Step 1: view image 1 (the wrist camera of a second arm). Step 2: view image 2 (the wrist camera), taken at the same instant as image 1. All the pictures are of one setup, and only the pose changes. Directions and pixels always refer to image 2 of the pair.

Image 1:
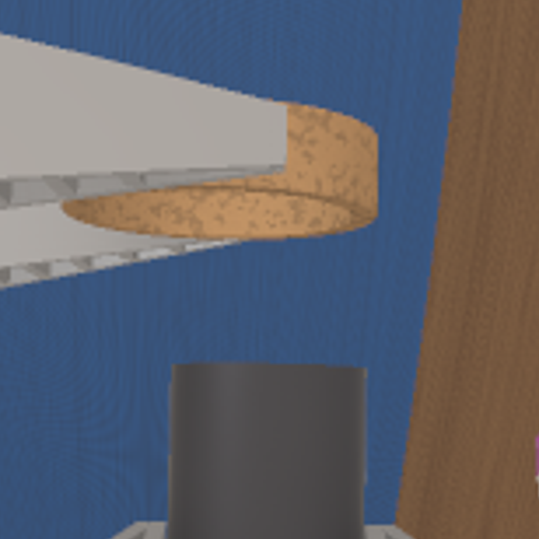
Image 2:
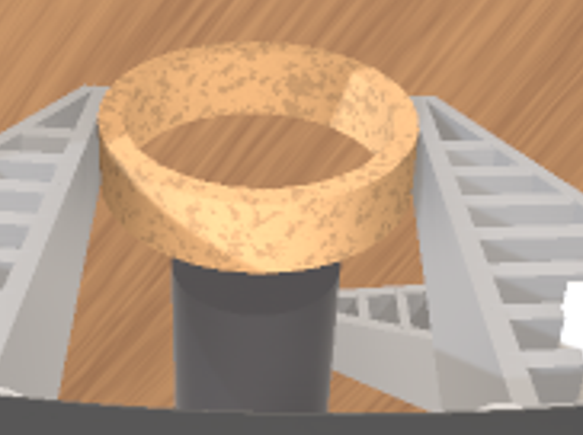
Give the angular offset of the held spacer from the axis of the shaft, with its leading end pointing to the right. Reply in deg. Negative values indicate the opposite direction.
-0.1
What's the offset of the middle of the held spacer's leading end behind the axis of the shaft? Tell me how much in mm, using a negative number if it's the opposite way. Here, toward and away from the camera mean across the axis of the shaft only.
-6.8
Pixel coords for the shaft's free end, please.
(256, 260)
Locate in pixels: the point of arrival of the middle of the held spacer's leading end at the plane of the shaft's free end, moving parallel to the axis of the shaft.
(253, 289)
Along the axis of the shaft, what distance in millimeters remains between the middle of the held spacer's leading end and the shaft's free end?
19.4 mm

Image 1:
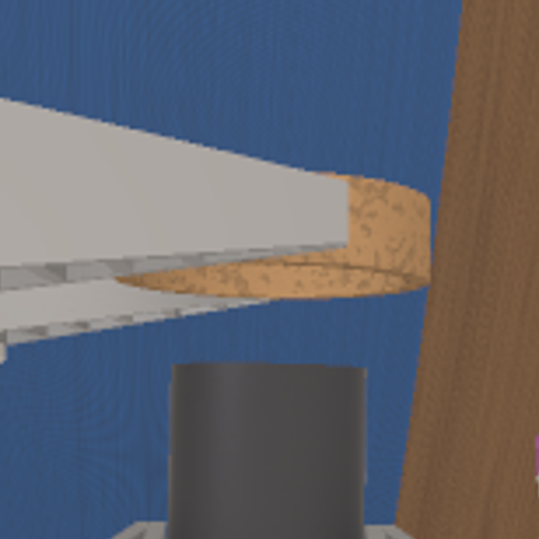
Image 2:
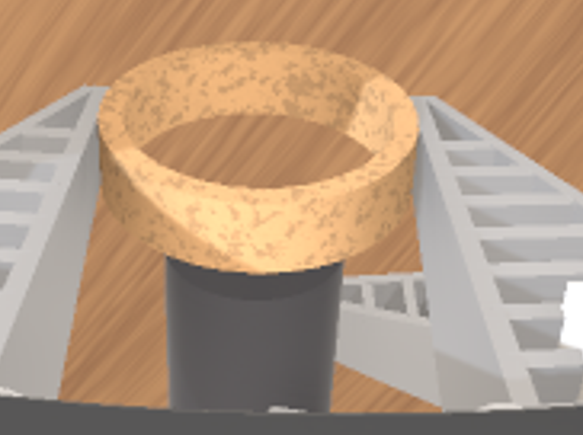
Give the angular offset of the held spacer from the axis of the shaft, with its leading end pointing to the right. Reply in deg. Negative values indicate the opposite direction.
0.0
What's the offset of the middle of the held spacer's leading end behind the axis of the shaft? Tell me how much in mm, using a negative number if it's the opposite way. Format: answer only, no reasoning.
0.0
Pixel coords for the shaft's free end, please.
(254, 243)
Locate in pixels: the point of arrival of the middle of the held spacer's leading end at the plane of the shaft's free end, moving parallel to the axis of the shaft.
(254, 243)
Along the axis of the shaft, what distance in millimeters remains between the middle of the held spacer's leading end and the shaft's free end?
10.9 mm

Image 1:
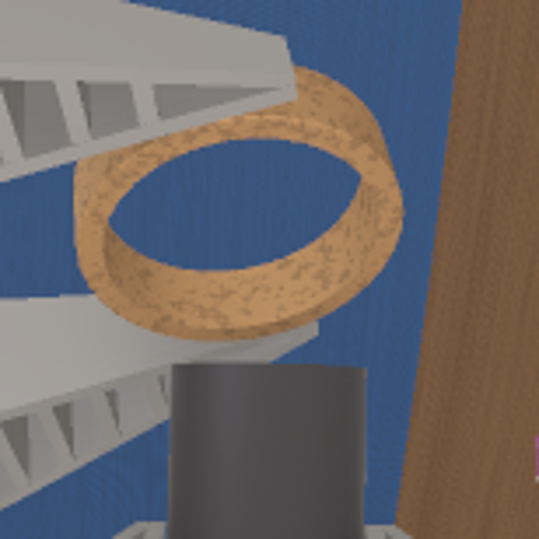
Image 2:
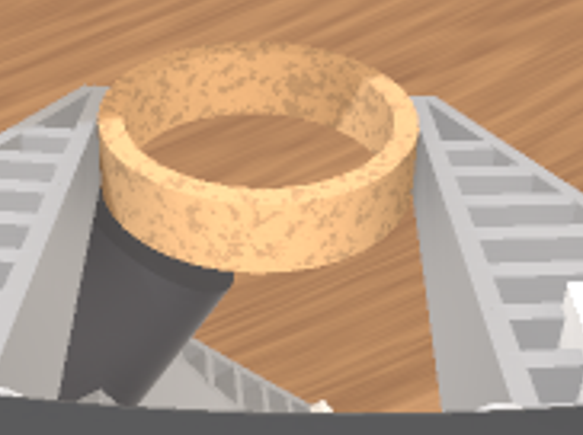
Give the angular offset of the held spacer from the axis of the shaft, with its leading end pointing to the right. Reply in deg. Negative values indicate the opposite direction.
28.1
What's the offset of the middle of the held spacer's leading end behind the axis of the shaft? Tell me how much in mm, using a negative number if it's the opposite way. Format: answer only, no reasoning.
-1.8
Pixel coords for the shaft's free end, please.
(158, 232)
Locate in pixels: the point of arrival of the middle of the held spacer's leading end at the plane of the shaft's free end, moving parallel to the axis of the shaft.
(193, 263)
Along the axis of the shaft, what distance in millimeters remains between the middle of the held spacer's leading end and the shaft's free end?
15.2 mm

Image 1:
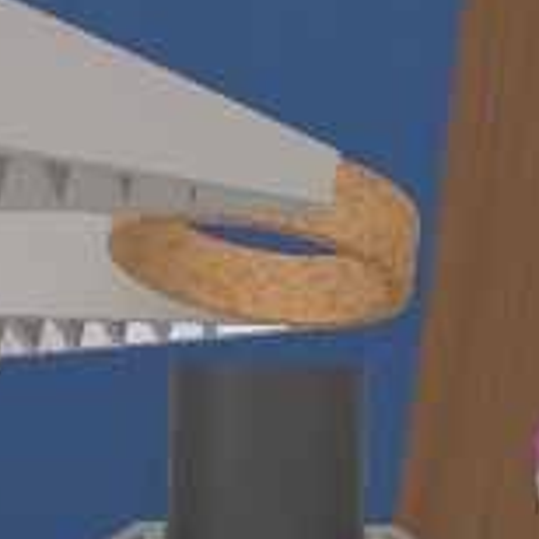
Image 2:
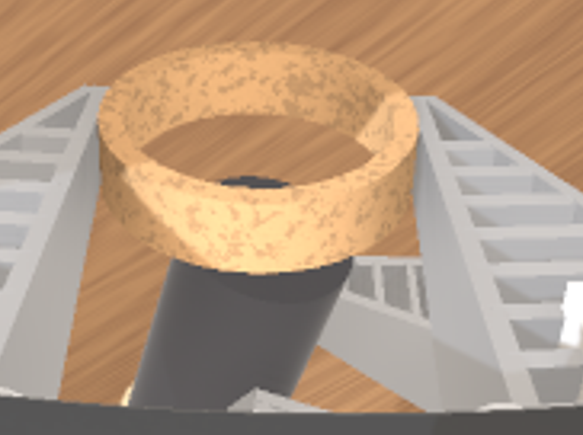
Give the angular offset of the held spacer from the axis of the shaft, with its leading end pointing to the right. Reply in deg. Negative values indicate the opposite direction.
14.2
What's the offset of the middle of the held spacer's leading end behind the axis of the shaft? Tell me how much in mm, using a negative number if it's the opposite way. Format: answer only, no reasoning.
-2.8
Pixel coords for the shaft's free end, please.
(269, 236)
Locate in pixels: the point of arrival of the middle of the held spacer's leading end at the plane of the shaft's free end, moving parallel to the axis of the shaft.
(235, 239)
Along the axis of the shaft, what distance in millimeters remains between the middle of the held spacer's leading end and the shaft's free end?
12.1 mm

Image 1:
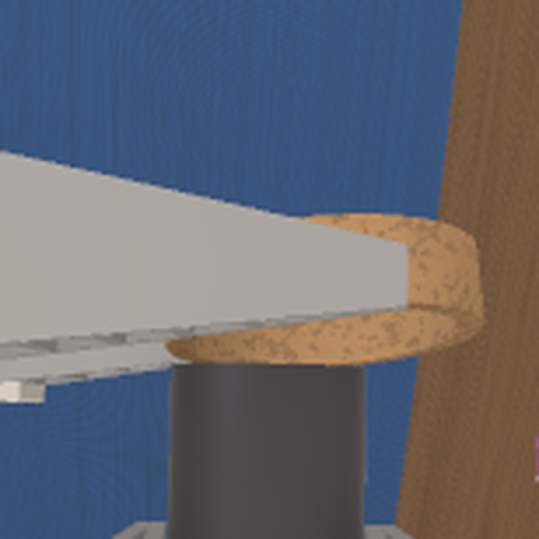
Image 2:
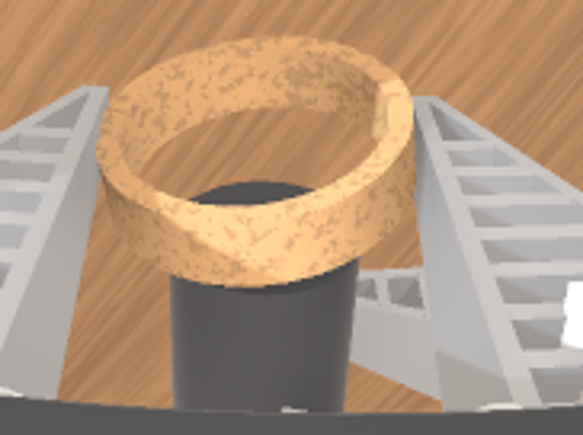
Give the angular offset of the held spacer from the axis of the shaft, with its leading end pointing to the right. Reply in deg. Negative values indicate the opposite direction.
7.9
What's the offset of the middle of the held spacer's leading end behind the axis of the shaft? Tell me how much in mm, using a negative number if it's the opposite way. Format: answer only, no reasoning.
7.1
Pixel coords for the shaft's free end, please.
(264, 234)
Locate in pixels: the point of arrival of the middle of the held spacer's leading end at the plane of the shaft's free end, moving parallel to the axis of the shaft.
(261, 202)
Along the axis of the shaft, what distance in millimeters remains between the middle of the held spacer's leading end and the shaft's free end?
3.6 mm
